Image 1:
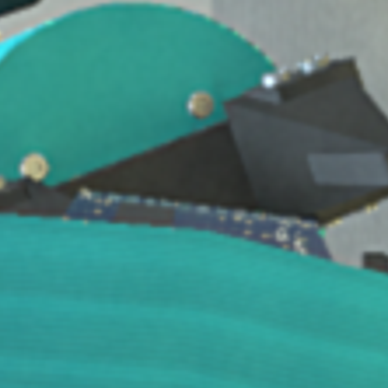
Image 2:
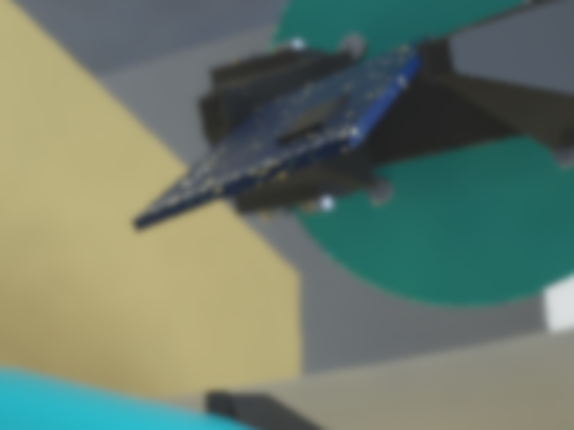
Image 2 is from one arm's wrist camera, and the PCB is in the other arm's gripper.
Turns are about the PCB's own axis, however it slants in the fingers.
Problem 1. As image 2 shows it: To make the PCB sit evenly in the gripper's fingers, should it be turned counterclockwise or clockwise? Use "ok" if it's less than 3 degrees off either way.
Clockwise
